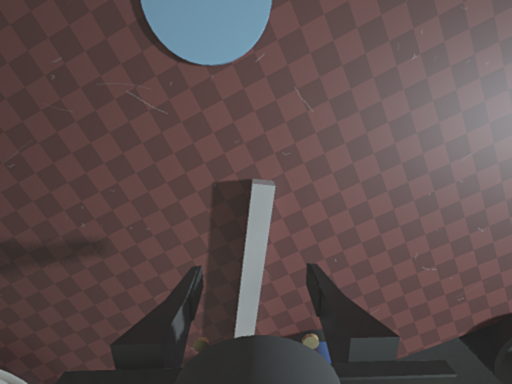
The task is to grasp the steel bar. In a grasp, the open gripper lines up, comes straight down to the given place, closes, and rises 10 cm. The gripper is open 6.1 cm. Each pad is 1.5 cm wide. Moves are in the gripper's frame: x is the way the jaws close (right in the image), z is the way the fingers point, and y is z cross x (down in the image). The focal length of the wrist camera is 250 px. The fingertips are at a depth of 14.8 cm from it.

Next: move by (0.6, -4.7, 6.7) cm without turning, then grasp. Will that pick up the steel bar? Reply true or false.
false

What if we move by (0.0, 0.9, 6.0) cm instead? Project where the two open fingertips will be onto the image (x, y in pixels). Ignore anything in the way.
(217, 241) and (290, 239)

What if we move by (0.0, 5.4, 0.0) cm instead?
(209, 347) and (302, 345)
